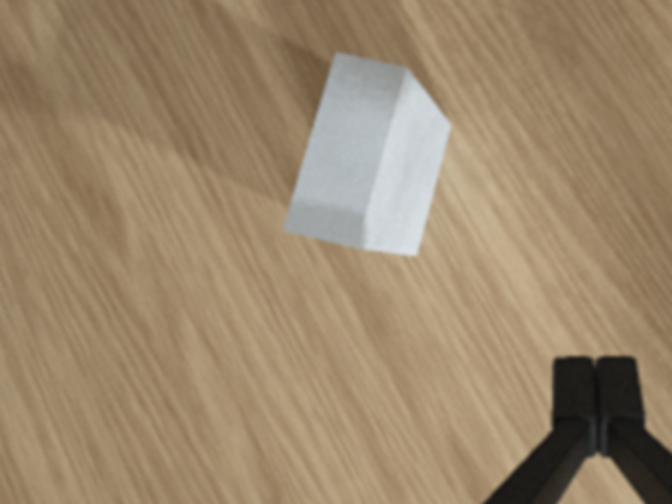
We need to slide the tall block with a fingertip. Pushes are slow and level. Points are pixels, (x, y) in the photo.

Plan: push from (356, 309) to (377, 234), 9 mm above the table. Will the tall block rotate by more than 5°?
No
